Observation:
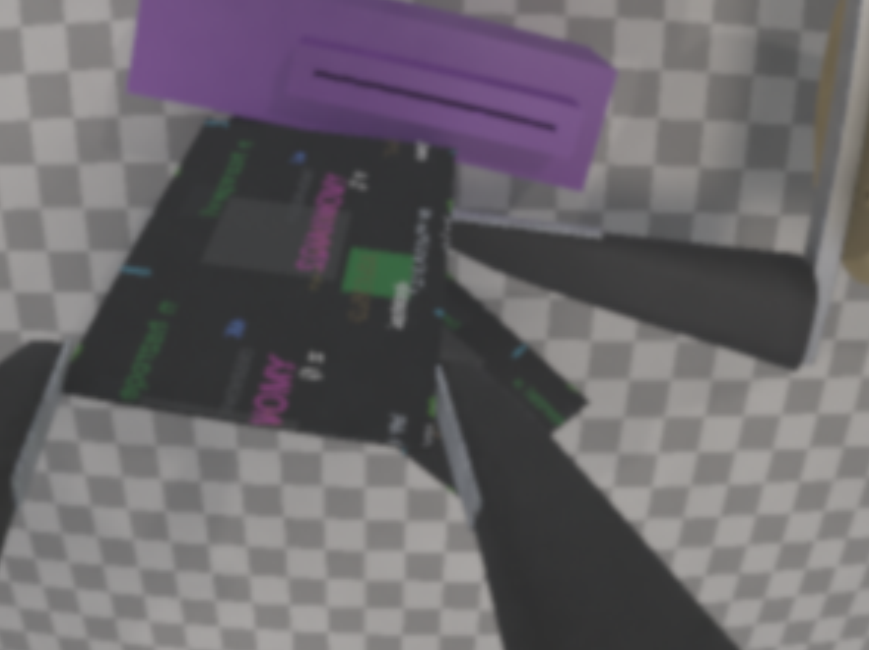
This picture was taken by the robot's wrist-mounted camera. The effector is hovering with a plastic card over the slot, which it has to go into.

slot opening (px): [436, 100]
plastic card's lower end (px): [329, 133]
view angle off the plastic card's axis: 29 degrees
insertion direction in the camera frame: [0.07, -0.39, 0.92]
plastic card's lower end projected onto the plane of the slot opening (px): [332, 125]
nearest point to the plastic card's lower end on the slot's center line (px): [437, 107]
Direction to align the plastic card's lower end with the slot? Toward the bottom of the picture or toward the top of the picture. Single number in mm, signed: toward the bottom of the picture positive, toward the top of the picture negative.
-6.1
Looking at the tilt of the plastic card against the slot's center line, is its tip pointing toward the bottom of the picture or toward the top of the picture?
up
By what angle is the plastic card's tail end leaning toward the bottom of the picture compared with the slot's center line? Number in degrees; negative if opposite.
+13
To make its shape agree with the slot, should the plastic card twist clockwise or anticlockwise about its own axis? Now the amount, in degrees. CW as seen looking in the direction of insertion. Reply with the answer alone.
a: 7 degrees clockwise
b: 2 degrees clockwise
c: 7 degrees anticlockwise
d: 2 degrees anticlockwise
a
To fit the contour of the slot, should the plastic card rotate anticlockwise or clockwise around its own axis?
clockwise
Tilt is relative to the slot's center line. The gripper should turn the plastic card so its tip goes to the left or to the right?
So the tip goes to the left.
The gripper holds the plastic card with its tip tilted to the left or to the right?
The tip is tilted to the right.
